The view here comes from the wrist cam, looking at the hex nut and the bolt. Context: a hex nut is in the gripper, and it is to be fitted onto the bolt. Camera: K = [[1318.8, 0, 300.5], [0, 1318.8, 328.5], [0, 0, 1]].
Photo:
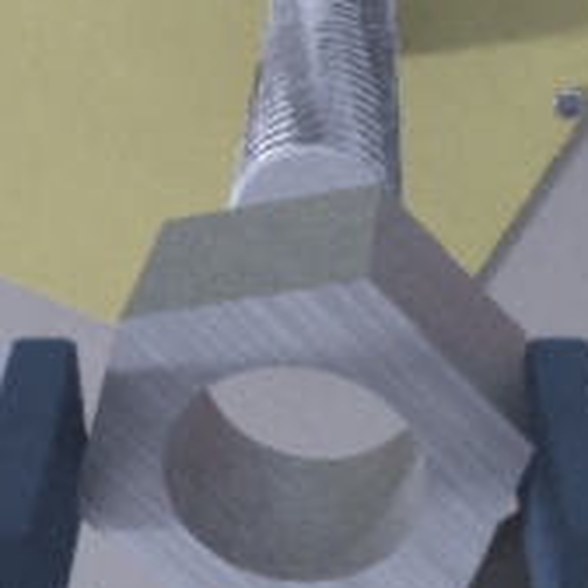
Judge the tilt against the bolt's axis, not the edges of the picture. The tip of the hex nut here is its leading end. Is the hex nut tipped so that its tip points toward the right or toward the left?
Its tip points toward the right.
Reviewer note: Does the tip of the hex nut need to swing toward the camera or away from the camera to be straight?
The tip needs to swing 2° toward the camera.
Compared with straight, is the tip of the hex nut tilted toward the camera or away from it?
The tip is tilted 2° away from the camera.
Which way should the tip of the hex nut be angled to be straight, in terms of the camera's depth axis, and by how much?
Toward the camera, 2°
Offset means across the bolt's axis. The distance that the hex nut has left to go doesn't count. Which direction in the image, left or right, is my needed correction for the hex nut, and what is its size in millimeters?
Left, 1.5 mm
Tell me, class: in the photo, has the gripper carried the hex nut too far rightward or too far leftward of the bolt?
It has carried it too far rightward.
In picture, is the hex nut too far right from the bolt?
Yes
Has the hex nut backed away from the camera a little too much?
No
